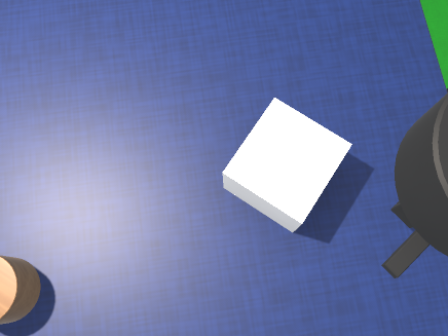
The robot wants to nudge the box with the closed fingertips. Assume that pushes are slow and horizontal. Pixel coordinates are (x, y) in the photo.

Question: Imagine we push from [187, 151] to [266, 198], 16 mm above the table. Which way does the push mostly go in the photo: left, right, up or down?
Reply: right

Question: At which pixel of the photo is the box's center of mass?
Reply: [283, 167]

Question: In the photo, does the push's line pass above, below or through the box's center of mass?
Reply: Below it

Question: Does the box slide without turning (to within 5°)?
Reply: No.
